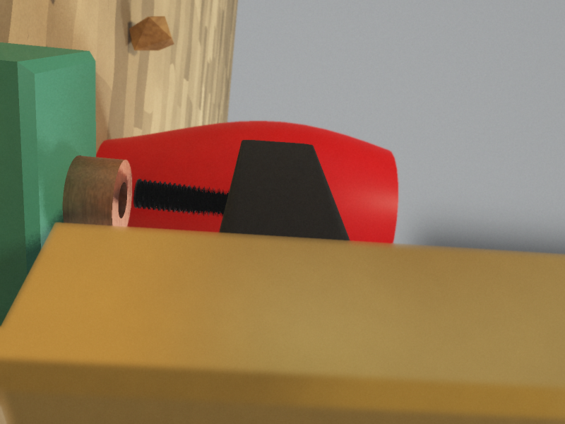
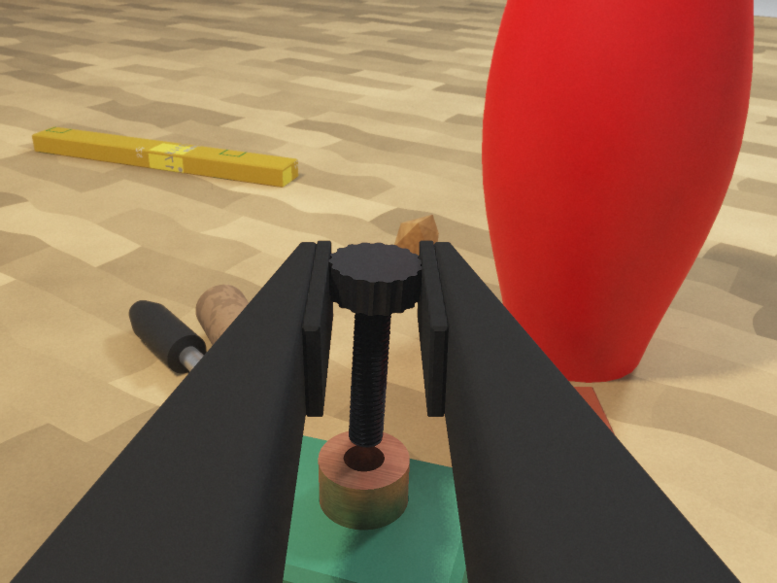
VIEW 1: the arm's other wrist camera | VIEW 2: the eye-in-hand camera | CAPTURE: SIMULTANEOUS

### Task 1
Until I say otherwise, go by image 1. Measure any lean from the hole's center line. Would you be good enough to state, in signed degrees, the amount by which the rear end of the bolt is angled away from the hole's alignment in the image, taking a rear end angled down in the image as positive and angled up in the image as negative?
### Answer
+1.6°
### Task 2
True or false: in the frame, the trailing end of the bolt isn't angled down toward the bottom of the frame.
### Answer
False
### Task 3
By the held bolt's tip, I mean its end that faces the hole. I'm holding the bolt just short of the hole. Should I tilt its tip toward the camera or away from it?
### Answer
Away from the camera.
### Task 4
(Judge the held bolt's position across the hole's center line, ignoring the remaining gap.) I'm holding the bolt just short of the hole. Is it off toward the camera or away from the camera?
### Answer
It's off away from the camera.
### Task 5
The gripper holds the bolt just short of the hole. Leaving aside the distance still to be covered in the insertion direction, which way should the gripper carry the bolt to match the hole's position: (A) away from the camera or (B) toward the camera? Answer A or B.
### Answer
B
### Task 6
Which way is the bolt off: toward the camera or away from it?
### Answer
Away from the camera, 2.6 mm.
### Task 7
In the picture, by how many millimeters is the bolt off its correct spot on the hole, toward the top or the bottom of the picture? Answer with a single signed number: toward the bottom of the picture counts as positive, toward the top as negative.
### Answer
-1.6 mm
